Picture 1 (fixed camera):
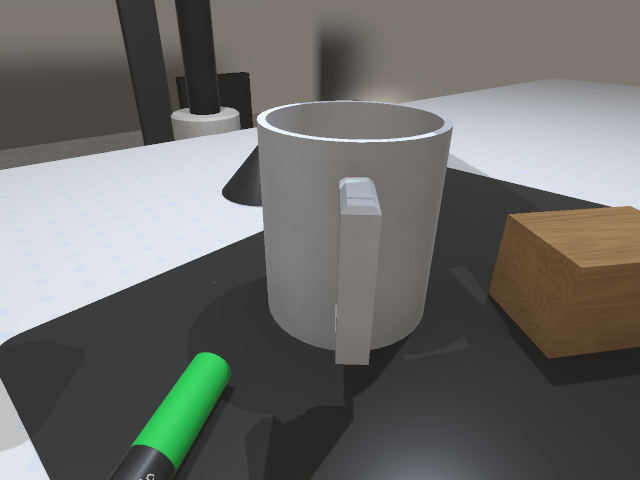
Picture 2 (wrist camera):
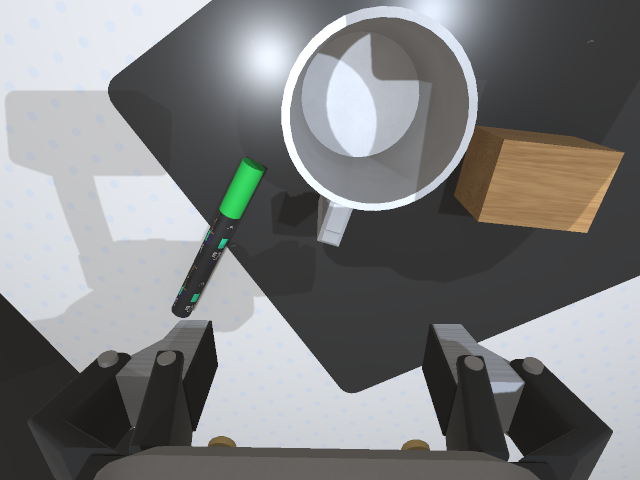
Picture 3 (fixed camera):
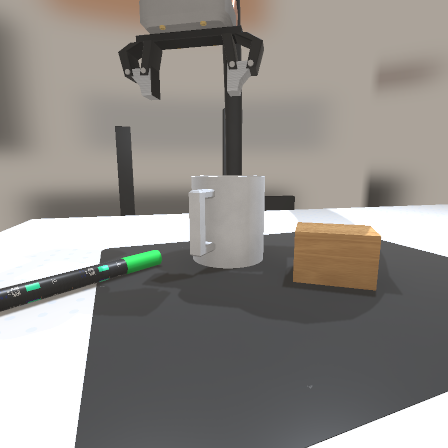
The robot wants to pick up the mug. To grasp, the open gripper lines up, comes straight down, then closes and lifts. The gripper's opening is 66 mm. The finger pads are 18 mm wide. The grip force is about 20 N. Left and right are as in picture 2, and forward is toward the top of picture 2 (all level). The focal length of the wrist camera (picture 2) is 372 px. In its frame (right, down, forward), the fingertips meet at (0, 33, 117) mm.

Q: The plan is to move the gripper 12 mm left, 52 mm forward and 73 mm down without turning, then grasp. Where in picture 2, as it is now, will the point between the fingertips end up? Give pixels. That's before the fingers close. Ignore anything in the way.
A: (293, 131)

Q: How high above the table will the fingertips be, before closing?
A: 92 mm

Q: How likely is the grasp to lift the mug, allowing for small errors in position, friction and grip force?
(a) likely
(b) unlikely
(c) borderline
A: c
